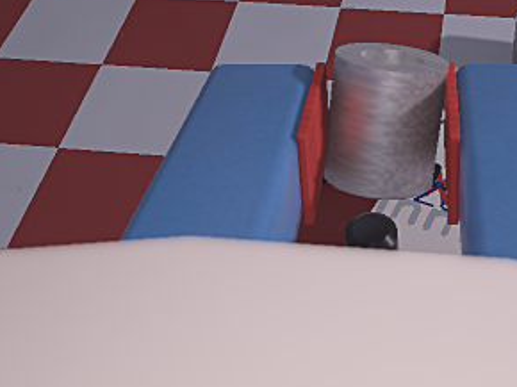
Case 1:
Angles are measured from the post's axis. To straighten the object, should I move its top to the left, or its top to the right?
Top to the left
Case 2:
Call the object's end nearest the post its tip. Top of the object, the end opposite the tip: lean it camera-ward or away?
Camera-ward
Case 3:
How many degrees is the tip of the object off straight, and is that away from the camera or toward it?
28°, toward the camera
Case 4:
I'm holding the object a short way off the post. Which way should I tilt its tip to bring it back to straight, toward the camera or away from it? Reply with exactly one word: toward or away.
away
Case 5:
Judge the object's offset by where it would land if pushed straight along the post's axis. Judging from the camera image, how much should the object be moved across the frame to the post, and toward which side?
1 mm toward the left
